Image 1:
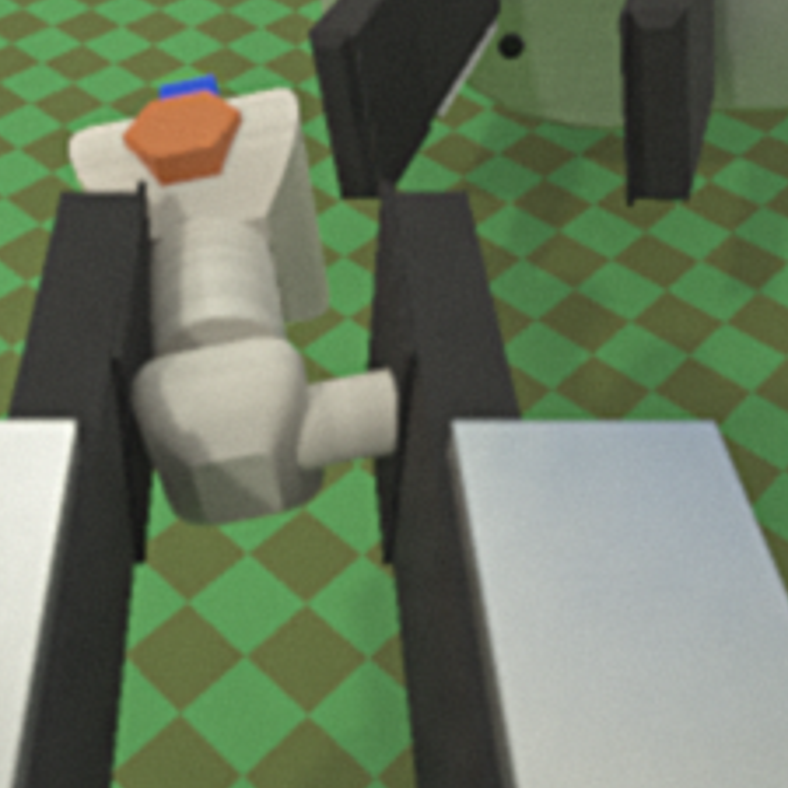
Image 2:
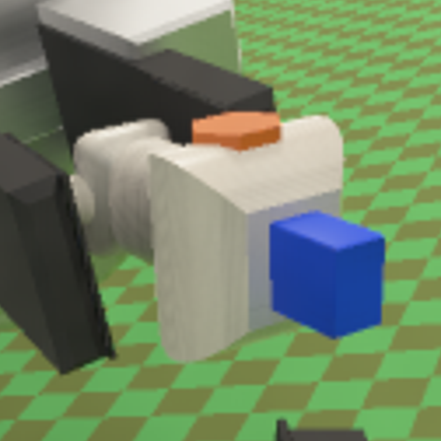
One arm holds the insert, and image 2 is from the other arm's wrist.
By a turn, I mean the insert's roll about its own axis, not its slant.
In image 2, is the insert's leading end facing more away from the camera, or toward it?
Toward

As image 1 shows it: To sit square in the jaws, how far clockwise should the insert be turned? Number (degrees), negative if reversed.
10

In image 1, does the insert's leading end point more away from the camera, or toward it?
Away
